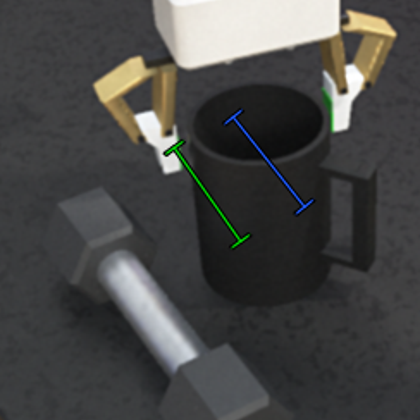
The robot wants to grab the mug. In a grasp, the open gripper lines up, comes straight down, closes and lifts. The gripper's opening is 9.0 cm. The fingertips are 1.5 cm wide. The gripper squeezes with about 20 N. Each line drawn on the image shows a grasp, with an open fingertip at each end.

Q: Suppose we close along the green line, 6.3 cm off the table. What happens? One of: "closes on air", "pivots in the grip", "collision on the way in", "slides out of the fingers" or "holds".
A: slides out of the fingers
